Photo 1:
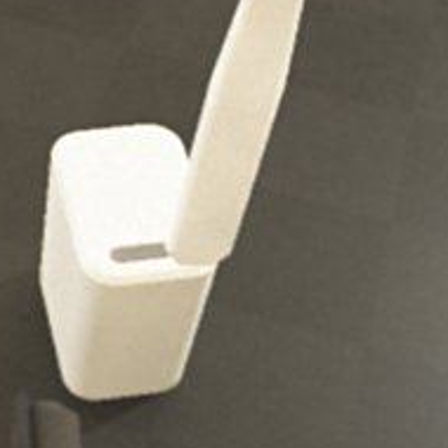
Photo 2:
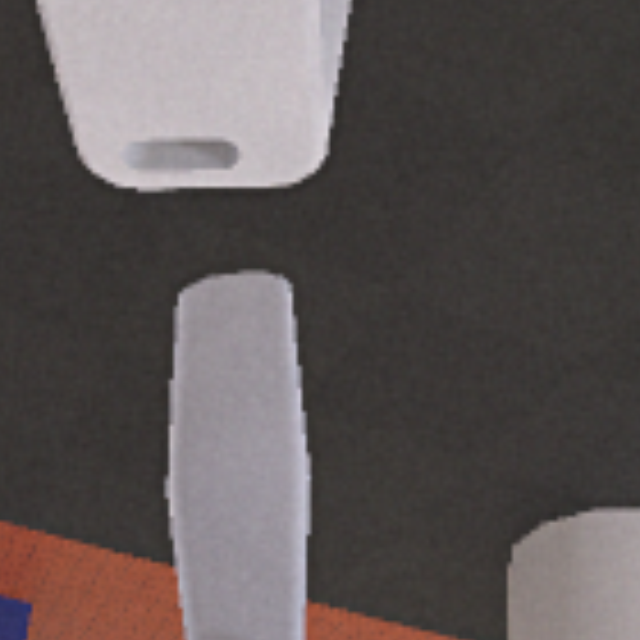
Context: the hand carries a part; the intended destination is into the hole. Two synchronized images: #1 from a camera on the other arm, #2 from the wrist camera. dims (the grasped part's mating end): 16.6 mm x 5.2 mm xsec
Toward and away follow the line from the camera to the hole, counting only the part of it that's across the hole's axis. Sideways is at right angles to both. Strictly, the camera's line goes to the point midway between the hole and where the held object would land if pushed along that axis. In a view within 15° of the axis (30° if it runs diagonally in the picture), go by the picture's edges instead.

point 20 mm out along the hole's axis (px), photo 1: (152, 201)

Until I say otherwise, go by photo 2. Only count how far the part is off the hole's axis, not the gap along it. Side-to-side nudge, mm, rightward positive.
-11.9 mm

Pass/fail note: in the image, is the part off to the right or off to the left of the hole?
Off to the right
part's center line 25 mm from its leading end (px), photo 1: (221, 172)
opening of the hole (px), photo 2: (180, 155)
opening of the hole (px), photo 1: (141, 252)

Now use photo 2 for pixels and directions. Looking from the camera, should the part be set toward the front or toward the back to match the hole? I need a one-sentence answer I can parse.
It should be set toward the front.
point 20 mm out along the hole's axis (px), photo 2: (154, 254)
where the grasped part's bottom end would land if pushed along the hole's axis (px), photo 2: (245, 223)
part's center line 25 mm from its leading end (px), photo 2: (235, 377)

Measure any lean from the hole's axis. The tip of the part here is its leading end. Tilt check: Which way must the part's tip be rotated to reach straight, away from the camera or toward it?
The tip must be rotated 21° toward the camera.

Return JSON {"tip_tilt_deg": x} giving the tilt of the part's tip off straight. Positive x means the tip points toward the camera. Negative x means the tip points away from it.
{"tip_tilt_deg": -21}

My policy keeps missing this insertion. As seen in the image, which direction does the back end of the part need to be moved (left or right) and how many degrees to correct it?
Left, 4 degrees
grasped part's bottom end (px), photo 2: (234, 283)
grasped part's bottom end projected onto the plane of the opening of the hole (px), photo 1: (185, 293)
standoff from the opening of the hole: 12.3 mm
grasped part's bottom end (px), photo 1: (193, 263)

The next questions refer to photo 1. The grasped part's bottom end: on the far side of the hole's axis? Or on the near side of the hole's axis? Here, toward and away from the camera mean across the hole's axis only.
near side

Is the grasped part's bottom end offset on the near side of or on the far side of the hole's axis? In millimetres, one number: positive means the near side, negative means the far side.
9.8

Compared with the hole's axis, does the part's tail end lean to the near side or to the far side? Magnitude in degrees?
far side, 21°

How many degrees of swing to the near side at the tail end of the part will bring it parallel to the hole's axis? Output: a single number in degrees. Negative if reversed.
21
